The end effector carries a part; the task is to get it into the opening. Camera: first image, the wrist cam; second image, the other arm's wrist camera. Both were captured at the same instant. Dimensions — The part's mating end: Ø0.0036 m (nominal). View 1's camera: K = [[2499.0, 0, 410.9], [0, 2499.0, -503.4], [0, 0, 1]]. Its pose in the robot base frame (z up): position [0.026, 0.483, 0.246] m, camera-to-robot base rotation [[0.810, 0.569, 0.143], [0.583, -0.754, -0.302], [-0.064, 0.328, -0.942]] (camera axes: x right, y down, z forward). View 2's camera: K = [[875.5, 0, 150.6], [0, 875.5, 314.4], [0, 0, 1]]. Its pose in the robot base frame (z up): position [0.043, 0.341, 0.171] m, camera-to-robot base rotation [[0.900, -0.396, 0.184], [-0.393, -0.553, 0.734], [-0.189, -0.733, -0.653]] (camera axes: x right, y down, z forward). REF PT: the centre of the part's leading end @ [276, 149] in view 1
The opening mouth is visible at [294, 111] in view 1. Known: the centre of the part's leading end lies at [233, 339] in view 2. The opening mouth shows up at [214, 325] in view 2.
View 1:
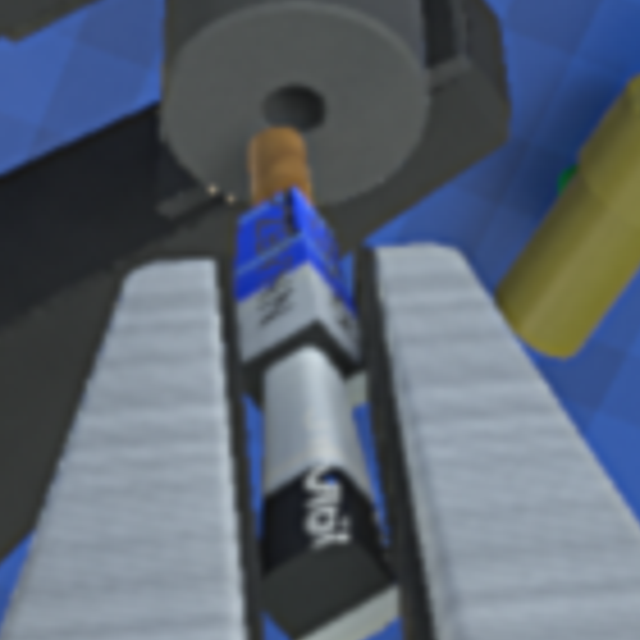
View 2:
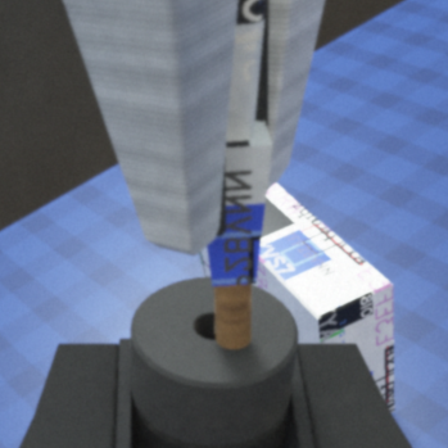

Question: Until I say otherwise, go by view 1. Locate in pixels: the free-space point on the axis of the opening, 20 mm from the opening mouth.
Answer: [298, 356]
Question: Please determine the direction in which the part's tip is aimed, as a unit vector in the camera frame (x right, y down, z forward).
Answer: [-0.12, -0.36, 0.93]
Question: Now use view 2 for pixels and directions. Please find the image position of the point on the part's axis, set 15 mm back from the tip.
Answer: [231, 201]
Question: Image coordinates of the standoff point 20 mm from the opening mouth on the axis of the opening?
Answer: [225, 151]
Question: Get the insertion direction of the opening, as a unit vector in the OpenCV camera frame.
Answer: [0.00, 0.76, 0.65]
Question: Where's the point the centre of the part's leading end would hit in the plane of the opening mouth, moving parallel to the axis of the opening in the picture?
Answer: [233, 342]
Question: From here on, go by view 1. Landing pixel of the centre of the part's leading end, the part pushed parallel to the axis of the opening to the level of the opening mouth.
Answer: [276, 145]
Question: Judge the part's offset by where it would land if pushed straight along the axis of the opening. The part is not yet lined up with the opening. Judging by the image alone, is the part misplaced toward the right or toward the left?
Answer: Toward the left
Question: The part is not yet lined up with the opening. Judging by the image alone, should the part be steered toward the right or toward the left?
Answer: Toward the right
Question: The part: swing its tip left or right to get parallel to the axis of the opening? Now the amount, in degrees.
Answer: 3.8 degrees right
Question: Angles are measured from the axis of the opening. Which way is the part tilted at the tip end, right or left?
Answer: Left
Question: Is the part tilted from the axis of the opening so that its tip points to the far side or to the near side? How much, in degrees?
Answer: 6.8 degrees to the far side
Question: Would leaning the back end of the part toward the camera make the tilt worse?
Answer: Yes
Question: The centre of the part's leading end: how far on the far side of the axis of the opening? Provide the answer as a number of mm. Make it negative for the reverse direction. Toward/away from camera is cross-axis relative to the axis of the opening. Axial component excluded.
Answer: 2.8
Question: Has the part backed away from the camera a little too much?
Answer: Yes
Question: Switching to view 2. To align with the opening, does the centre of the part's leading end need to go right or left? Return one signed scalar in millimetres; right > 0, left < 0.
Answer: -2.0
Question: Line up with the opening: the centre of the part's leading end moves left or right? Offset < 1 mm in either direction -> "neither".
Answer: left
